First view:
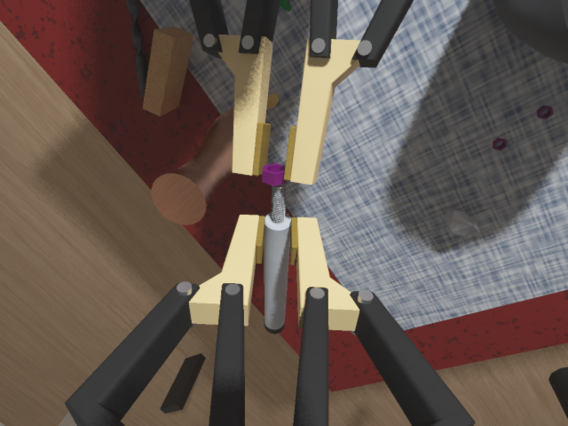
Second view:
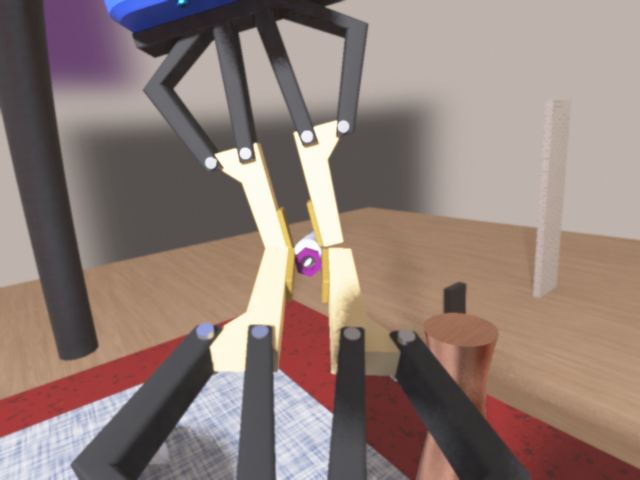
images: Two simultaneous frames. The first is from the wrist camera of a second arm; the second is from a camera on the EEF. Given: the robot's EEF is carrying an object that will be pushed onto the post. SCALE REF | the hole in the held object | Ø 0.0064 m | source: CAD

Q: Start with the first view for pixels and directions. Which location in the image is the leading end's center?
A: (275, 180)
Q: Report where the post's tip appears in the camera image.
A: (279, 183)
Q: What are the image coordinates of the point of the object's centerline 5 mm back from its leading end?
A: (275, 168)
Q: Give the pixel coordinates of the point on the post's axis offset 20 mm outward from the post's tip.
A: (280, 139)
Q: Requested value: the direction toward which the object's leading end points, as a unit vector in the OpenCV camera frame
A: [-0.02, 0.86, 0.50]
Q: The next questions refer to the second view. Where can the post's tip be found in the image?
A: (304, 258)
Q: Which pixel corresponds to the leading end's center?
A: (308, 259)
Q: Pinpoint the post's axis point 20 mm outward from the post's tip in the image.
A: (299, 266)
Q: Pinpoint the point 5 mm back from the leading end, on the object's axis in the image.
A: (308, 263)
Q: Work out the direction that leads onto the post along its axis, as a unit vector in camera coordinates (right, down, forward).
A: [0.06, -0.07, 1.00]
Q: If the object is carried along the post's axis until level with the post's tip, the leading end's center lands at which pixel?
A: (308, 259)
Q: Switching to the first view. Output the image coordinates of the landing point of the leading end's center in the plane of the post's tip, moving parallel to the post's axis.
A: (275, 182)
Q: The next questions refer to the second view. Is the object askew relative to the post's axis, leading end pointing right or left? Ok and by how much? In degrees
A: left, 3°
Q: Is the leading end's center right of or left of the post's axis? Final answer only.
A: right
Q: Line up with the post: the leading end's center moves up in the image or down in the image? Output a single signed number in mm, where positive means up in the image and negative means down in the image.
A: 0.1
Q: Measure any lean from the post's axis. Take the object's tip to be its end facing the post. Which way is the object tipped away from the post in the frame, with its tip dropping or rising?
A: rising
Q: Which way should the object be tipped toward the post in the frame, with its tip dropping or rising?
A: dropping
